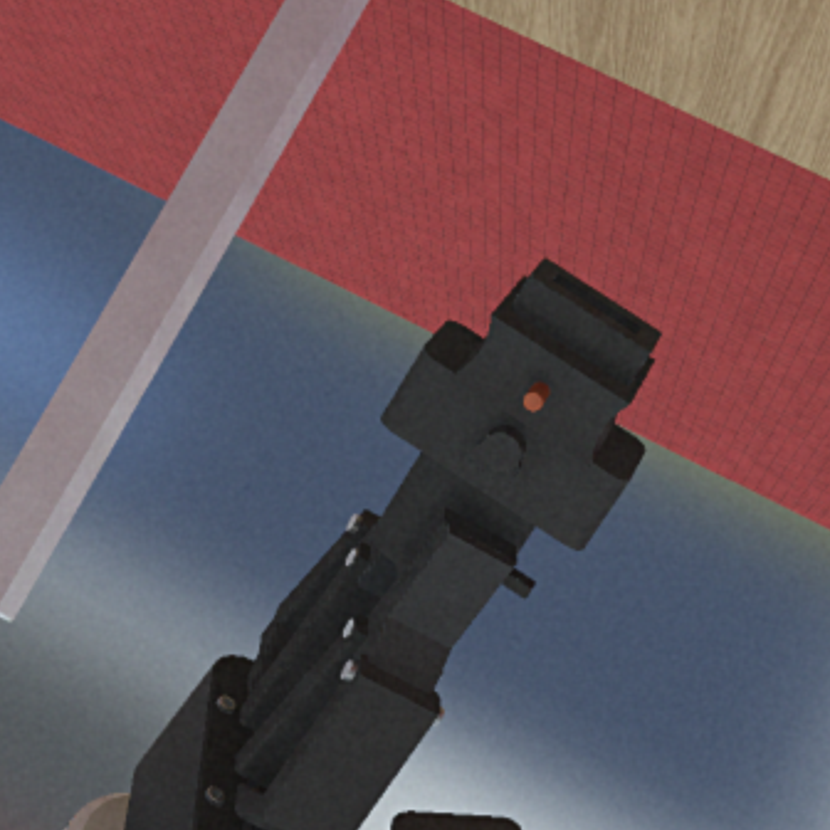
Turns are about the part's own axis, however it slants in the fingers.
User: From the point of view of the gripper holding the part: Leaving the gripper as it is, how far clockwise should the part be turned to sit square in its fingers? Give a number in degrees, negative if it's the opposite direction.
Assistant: 19

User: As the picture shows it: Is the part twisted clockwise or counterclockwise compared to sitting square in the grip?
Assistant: Clockwise
